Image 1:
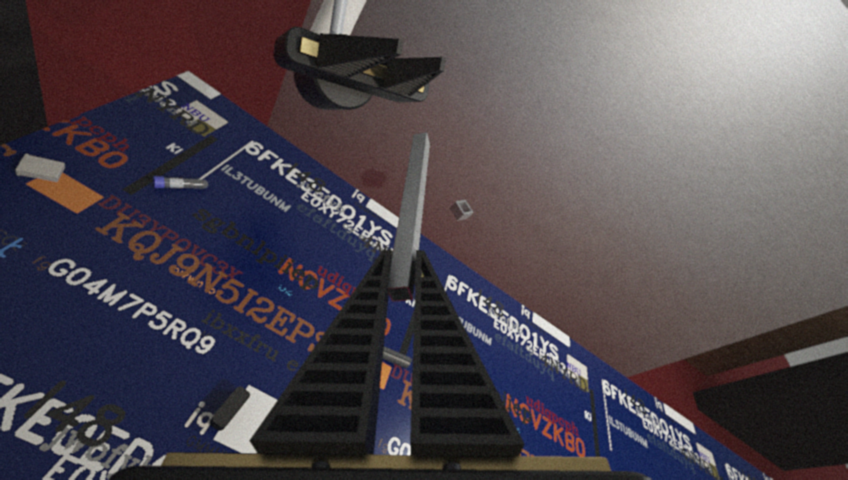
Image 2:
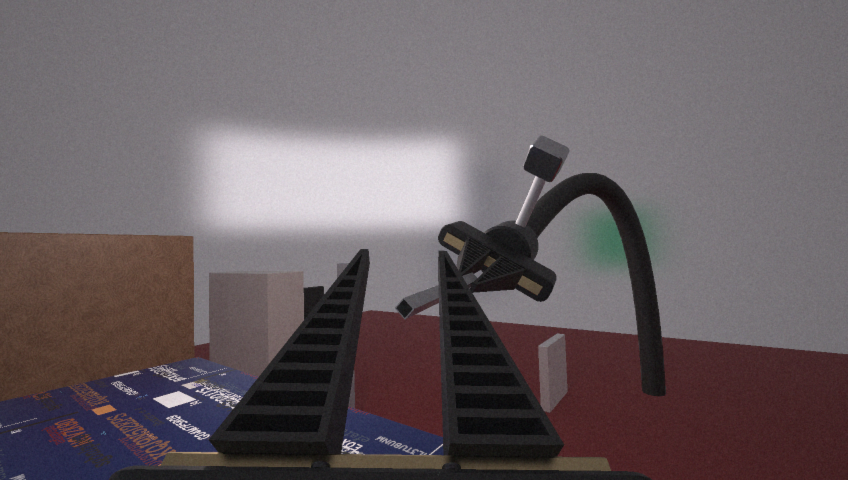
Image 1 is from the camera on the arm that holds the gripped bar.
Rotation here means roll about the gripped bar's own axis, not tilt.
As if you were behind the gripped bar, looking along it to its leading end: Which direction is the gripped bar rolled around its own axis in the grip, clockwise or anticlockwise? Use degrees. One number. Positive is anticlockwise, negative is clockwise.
13

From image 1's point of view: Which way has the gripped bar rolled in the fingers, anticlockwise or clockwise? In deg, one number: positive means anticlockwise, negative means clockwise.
13

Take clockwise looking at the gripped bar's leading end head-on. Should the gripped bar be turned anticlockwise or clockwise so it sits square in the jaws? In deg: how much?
anticlockwise, 13°

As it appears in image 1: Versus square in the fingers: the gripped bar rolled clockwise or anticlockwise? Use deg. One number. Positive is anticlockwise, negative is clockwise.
13
